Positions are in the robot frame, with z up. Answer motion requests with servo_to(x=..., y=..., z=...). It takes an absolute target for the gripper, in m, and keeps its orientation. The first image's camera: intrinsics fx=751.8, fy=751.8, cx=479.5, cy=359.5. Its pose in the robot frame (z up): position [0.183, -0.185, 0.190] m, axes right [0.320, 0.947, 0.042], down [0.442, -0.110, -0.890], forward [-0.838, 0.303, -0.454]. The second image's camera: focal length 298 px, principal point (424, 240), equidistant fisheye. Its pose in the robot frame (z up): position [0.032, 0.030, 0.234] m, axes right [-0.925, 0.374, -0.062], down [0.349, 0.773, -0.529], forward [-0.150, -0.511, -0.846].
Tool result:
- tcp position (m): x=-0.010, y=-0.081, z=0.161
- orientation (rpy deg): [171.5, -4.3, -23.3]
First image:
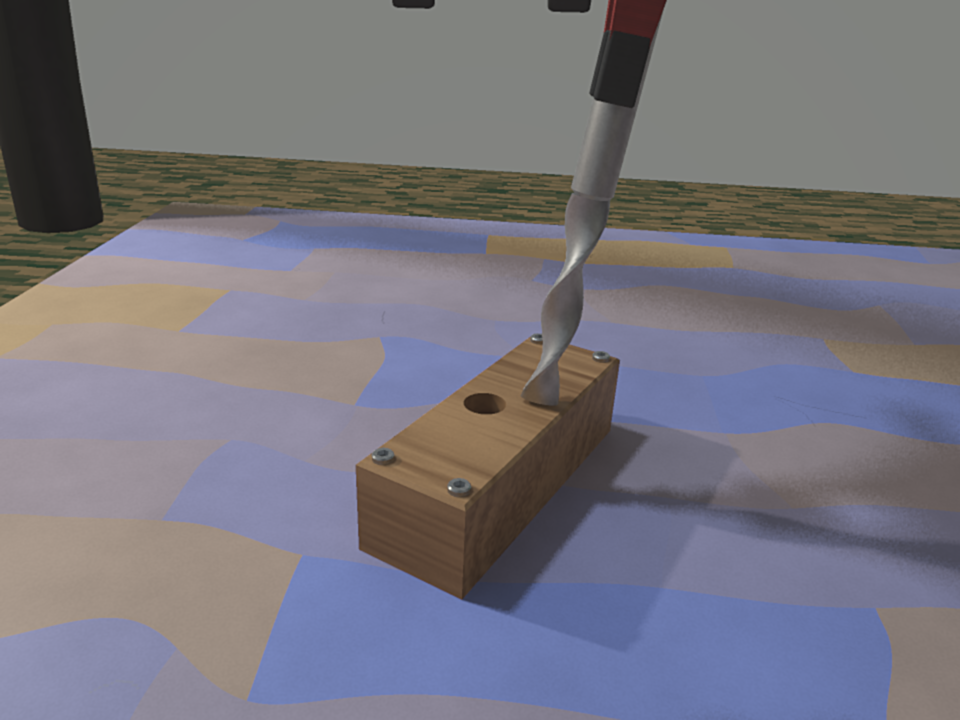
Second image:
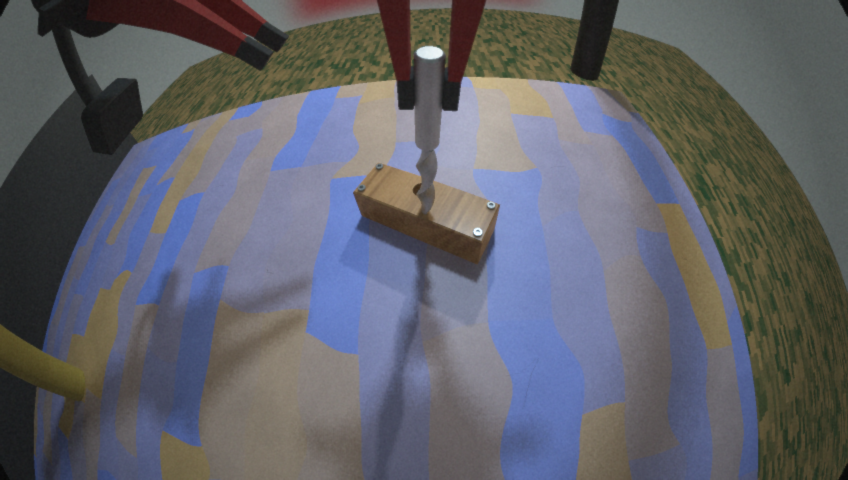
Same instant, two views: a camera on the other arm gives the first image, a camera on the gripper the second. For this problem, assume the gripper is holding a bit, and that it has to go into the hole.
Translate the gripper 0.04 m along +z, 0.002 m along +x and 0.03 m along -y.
servo_to(x=-0.008, y=-0.111, z=0.201)

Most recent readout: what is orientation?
[171.5, -4.3, -23.3]
